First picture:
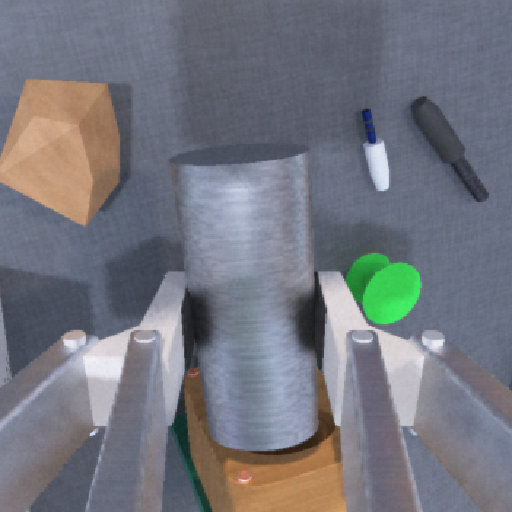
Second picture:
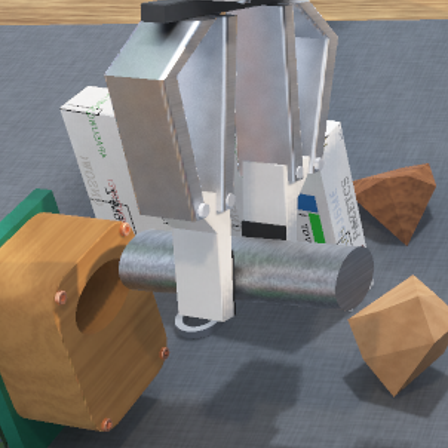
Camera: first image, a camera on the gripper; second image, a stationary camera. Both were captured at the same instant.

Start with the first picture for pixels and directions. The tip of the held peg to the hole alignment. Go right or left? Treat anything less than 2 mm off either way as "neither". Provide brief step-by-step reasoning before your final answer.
Tip at [263, 426], hole at [287, 429]
Gap along the axis ≈ 12.5 mm
Pushed straight in, it lands at [264, 457]
Its miss has a component of 23.3 px left
Scale that way ≈ 3.06 px/mm
Offset = 23.3 / 3.06 = 7.6 mm
=> right

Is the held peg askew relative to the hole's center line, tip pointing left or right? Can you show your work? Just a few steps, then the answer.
Tip at [263, 426]
50 mm back along its center line: [250, 279]
If it were straight, that would be at [260, 278]
The difference has a component of 9.7 px left
At about 3.77 px/mm, that's 9.7 / 3.77 = 2.6 mm
Its back end leans asin(2.6 / 50) = 3° that way, so its tip points right
=> right

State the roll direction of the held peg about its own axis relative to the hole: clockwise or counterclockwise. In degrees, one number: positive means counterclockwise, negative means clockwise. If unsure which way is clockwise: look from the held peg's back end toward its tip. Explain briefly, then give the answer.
Across its tip, its midline runs from [209, 429] to [317, 423]
Matched to the hole, that would run from [211, 442] to [312, 410]
So it's rolled about 21° clockwise
=> -21

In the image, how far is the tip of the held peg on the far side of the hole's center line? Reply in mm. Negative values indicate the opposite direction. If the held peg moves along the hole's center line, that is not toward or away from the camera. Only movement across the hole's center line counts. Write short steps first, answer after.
The first picture: tip at [263, 426], hole at [287, 429]
The second picture: tip at [144, 259], hole at [103, 296]
Let g be the gap along the axis, d the offset away from the first picture's camera, and s the offset to the right in the first picture
s ≈ -7.6 mm
In the first picture it looks 0.7 mm out along the axis: 0.76 g + 0.65 d + 0.02 s = 0.7
In the second picture it looks -15.2 mm across the axis (down is positive): 0.94 d + 0.33 s = -15.2
Solving: g = 12.7 mm, d = -13.5 mm
=> -13.5
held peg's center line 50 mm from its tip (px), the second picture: [268, 270]
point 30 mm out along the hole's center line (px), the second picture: [174, 305]
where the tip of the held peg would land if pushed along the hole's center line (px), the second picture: [115, 255]
